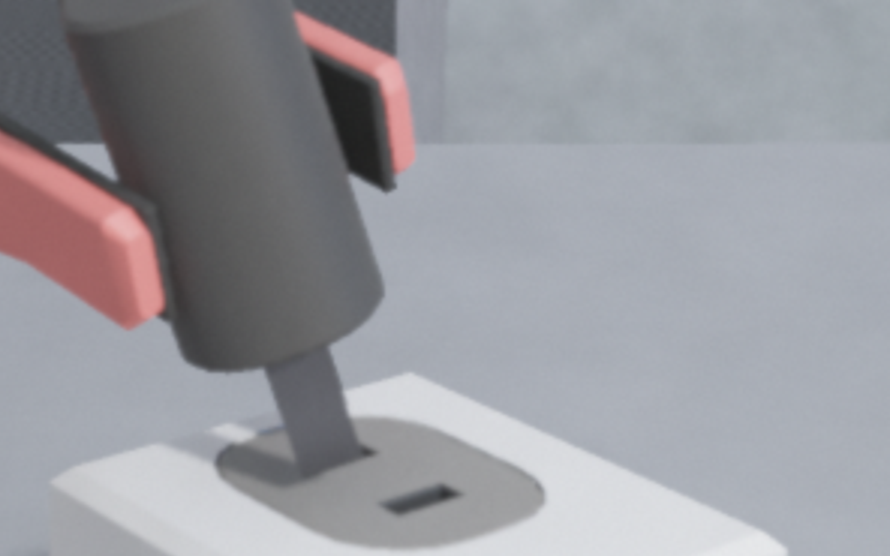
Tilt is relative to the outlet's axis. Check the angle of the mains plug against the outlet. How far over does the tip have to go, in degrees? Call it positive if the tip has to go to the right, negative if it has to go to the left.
-18°
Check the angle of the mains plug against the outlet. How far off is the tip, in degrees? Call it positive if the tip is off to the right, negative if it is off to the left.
+18°
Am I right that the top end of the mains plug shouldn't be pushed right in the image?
No
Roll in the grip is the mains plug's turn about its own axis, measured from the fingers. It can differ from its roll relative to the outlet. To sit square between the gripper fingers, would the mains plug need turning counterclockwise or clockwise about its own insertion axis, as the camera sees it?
Counterclockwise
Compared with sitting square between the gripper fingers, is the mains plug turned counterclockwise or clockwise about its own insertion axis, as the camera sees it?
Clockwise
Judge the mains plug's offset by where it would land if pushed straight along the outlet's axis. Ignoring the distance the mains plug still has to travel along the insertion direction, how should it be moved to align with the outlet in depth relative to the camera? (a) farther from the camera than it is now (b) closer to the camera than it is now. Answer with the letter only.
b
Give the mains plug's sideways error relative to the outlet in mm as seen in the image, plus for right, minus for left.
-5 mm
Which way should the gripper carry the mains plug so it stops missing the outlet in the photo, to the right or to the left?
It should carry it to the right.
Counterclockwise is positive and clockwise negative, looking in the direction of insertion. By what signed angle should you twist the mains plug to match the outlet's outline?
+32°
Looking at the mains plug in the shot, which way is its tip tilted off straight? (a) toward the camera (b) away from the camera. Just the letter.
b
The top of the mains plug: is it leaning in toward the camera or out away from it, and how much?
In toward the camera, 4 degrees
